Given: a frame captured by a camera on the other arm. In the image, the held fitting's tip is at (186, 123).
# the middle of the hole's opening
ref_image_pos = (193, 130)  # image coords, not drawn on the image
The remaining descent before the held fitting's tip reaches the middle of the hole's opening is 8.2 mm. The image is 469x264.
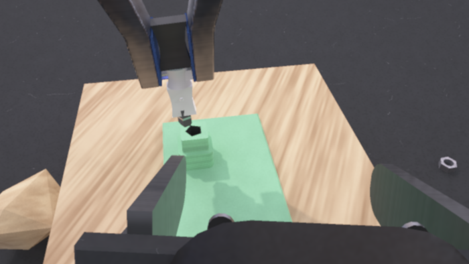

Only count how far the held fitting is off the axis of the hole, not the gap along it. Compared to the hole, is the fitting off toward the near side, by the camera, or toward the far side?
Toward the near side, 4.1 mm.

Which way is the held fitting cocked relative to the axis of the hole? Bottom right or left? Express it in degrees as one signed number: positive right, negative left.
3

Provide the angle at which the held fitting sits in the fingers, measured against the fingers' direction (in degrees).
2

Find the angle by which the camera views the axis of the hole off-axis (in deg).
48

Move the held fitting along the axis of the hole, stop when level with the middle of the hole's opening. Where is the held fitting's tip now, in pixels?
(187, 137)

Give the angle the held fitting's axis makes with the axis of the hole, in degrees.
3
